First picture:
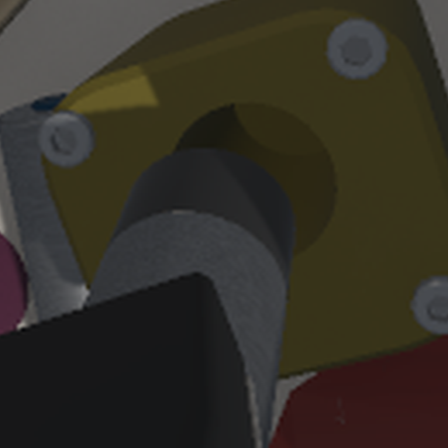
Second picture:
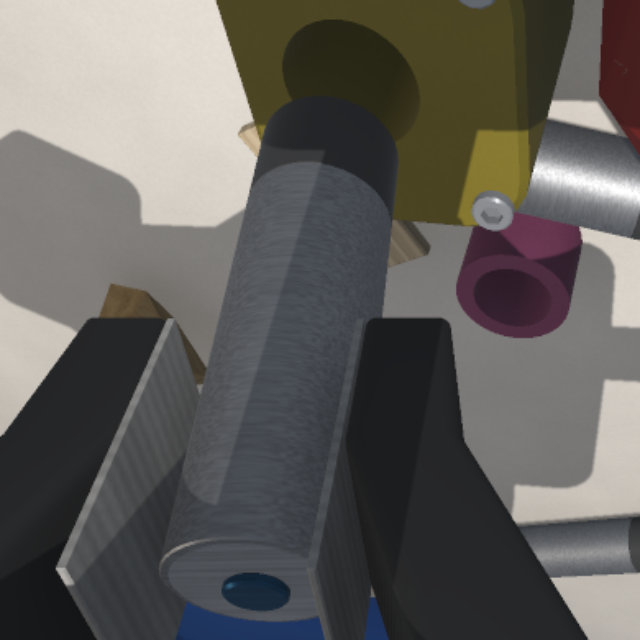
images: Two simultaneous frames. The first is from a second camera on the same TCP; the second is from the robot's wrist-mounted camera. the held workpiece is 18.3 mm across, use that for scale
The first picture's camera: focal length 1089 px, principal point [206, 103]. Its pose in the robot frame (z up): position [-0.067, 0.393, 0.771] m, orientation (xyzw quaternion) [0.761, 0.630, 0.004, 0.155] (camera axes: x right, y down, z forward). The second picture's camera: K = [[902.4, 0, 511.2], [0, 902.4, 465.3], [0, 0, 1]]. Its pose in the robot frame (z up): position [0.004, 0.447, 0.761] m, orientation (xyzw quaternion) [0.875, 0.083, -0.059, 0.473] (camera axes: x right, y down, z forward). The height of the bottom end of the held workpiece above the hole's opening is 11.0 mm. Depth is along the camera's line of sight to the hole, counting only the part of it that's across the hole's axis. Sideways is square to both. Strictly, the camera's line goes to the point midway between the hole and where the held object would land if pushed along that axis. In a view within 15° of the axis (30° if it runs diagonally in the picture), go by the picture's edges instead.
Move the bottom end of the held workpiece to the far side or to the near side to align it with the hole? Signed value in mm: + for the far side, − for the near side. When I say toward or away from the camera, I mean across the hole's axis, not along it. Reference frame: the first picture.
-1.9

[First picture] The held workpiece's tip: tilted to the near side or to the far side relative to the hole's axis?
Near side

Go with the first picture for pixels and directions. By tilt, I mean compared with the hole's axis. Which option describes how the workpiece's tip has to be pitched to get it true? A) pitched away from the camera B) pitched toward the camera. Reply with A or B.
A

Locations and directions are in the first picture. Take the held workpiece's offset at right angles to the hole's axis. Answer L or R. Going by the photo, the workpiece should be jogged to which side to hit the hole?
R

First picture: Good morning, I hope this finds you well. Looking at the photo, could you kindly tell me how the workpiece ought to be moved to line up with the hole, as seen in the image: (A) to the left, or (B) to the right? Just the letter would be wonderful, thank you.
B

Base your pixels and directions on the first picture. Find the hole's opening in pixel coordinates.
[251, 185]

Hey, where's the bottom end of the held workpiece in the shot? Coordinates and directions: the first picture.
[209, 223]

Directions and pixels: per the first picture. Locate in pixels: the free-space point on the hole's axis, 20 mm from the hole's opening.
[220, 249]

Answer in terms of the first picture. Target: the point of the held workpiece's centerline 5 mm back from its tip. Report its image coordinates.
[203, 247]

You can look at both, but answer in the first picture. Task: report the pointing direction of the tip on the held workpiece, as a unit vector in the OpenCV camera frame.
[0.14, -0.41, 0.90]

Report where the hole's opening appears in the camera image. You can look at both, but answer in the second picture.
[351, 87]

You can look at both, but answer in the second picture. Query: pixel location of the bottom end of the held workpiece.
[331, 153]

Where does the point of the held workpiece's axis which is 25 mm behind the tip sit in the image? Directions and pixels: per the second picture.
[308, 286]

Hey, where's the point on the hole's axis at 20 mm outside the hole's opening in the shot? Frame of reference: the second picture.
[307, 179]

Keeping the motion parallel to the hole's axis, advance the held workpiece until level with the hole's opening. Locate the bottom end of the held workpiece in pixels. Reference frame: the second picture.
[353, 105]

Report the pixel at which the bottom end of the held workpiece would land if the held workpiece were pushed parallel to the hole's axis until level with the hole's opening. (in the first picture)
[227, 190]

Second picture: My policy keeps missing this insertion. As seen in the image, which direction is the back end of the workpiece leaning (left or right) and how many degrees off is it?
Right, 9 degrees

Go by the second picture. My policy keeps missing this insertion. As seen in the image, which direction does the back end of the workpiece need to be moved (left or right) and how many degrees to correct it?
Left, 9 degrees
